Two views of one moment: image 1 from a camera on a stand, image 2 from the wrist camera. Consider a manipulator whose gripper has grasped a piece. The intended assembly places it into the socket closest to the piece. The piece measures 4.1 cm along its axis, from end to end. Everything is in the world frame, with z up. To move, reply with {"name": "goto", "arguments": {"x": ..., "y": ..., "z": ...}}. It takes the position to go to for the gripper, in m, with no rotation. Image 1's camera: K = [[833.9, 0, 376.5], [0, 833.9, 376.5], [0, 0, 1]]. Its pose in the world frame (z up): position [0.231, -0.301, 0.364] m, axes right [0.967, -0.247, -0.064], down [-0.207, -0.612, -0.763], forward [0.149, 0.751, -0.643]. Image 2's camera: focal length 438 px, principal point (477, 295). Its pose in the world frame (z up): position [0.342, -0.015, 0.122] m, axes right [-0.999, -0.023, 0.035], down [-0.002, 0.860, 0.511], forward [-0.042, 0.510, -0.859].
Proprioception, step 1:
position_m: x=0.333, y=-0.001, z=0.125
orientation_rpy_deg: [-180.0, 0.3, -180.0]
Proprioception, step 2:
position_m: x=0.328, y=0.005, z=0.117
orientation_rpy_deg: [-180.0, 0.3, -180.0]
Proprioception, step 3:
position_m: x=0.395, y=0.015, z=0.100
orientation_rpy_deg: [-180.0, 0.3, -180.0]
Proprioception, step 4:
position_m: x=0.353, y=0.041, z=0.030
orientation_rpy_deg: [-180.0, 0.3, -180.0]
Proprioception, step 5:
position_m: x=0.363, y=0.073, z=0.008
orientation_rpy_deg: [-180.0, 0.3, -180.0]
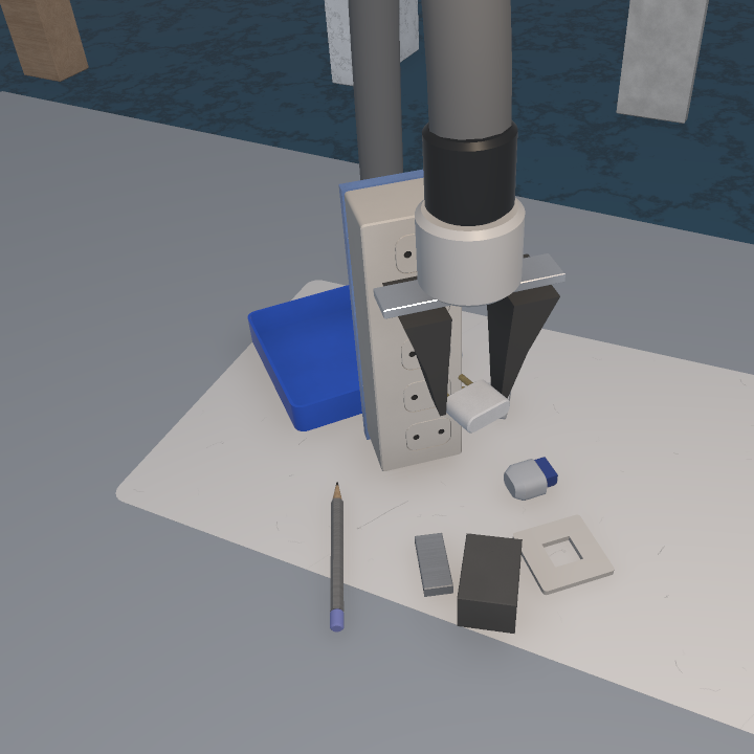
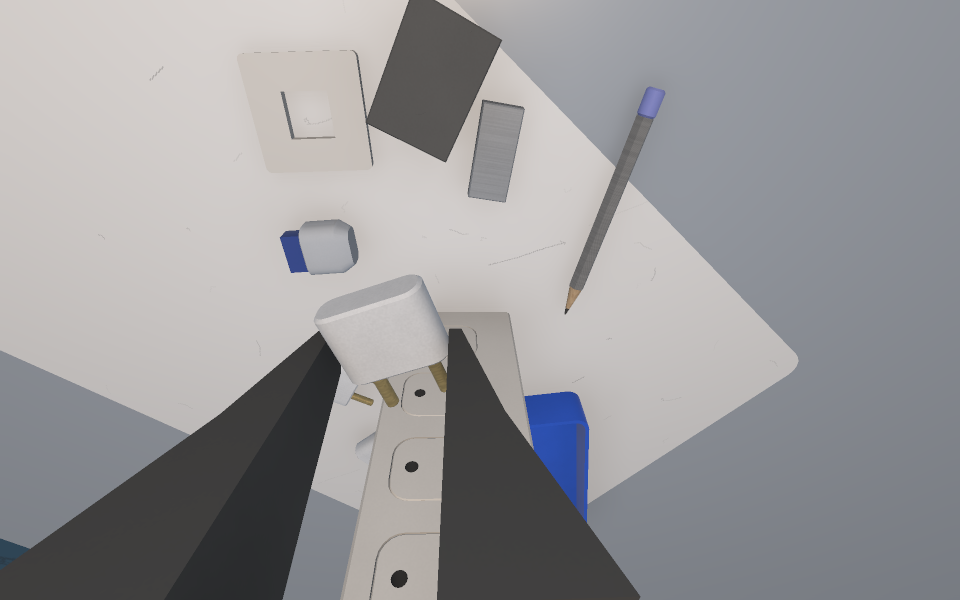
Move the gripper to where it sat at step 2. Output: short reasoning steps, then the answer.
Now at x=0.363, y=0.073, z=0.008
Move by x=-0.035, y=-0.068, z=0.109
x: 0.363 - 0.035 = 0.328
y: 0.073 - 0.068 = 0.005
z: 0.008 + 0.109 = 0.117
Final answer: {"name": "goto", "arguments": {"x": 0.328, "y": 0.005, "z": 0.117}}
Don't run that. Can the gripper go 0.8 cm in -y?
{"name": "goto", "arguments": {"x": 0.363, "y": 0.065, "z": 0.008}}
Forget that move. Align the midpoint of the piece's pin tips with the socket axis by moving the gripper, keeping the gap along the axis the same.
{"name": "goto", "arguments": {"x": 0.358, "y": 0.073, "z": 0.010}}
